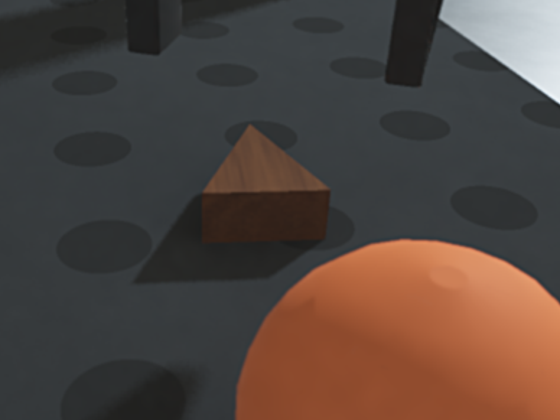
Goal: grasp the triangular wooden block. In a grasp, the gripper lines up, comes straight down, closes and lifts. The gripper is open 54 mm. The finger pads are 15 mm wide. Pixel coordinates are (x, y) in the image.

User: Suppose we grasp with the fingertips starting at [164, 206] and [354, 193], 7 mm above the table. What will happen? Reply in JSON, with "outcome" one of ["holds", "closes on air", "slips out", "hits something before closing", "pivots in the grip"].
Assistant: {"outcome": "holds"}
